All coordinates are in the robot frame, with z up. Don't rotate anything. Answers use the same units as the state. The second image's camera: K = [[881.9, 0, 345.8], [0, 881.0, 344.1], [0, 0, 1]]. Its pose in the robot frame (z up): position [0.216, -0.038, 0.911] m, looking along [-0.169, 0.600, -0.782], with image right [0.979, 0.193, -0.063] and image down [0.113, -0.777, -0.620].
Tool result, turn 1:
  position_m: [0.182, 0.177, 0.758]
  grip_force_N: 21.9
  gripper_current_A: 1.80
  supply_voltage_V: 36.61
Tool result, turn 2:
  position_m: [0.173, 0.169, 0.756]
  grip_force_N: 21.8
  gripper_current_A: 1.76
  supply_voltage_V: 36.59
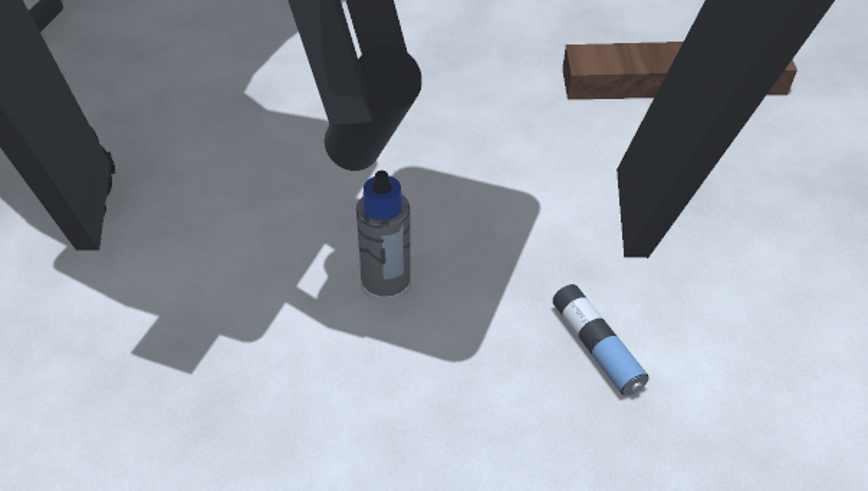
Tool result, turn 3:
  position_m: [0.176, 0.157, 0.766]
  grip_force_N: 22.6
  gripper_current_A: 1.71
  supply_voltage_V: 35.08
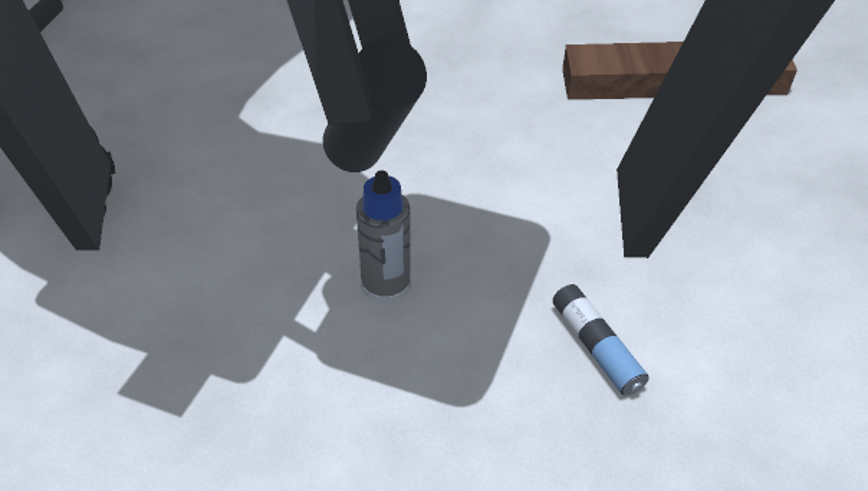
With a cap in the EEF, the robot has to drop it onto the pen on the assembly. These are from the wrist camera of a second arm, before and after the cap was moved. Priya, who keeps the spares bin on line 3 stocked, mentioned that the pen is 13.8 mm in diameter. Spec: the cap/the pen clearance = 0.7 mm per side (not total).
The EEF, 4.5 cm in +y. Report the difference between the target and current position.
[0.000, 0.045, 0.000]
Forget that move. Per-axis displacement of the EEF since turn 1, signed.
[-0.006, -0.020, 0.008]
